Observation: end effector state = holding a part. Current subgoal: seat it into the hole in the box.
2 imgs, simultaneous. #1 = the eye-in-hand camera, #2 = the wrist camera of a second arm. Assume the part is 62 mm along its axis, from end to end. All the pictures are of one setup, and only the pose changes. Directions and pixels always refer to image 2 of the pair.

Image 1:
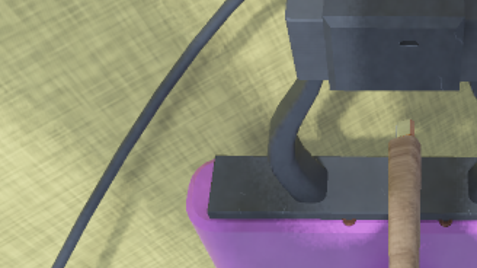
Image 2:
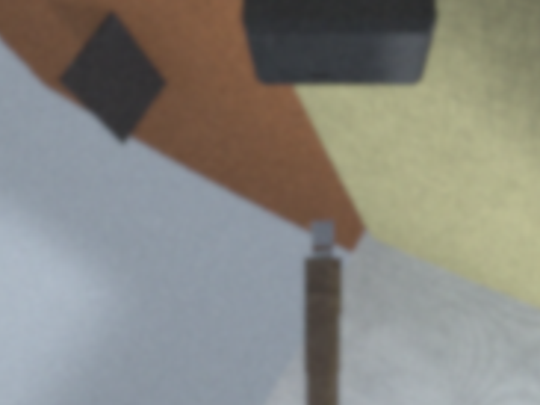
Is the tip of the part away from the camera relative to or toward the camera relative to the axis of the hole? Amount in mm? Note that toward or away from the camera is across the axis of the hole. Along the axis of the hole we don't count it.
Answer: 3.3 mm away

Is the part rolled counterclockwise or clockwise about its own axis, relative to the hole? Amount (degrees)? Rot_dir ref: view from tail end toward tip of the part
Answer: 22° counterclockwise
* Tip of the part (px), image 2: (323,221)
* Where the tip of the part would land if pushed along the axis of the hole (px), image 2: (324,83)
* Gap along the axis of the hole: 26.4 mm

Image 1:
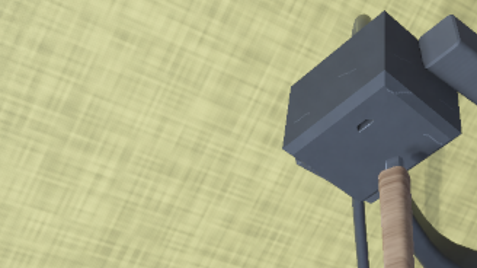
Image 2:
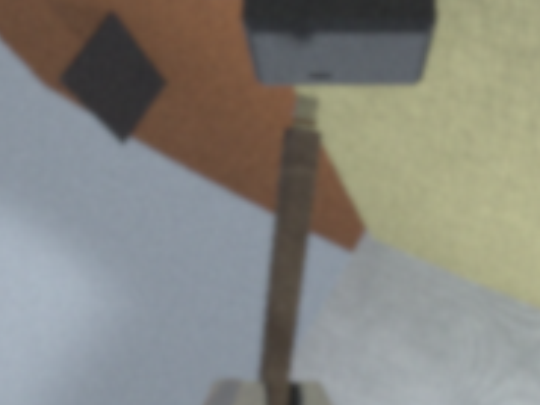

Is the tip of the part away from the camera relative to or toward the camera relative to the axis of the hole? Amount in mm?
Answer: 7.0 mm toward

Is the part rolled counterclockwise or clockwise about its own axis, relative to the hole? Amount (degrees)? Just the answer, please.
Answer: 21° clockwise
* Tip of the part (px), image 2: (307,96)
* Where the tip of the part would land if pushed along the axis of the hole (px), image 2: (308,59)
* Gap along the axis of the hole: 7.0 mm

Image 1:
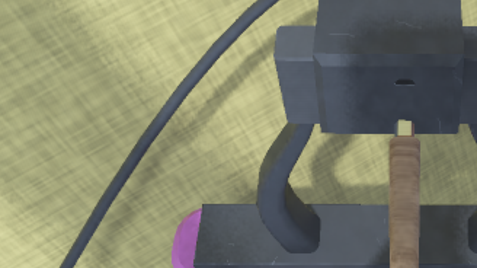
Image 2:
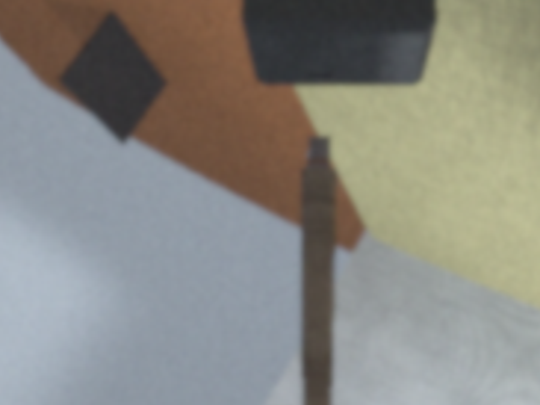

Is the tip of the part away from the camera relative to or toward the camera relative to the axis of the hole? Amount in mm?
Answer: 0.0 mm

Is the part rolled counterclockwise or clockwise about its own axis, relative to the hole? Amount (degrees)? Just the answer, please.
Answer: 0°
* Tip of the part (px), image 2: (319,136)
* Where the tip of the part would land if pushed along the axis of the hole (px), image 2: (320,76)
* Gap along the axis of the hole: 11.7 mm

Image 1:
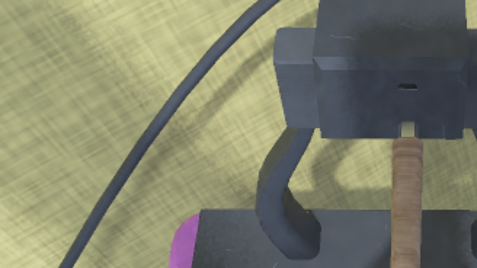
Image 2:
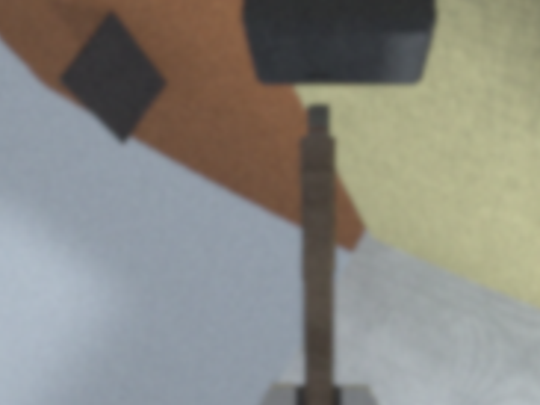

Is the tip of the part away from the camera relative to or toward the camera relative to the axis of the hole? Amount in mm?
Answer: 3.6 mm toward

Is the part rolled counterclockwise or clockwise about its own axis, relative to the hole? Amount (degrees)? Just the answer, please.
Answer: 0°
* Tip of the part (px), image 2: (318,105)
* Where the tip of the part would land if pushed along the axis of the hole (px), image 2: (318,67)
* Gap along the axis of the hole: 7.2 mm

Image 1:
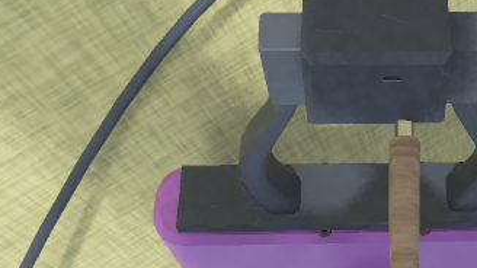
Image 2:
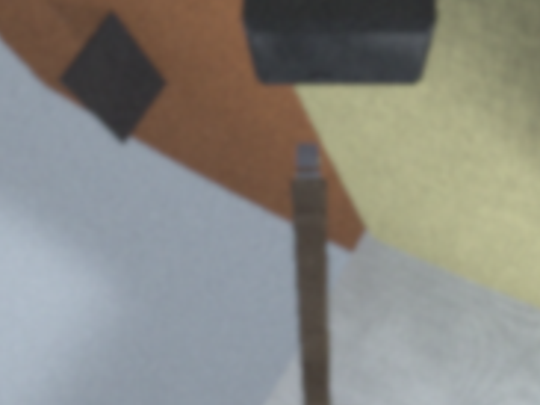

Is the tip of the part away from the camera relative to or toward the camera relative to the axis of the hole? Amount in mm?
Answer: 1.5 mm away
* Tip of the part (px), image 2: (307,144)
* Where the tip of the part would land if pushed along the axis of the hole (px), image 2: (308,79)
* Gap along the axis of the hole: 12.7 mm
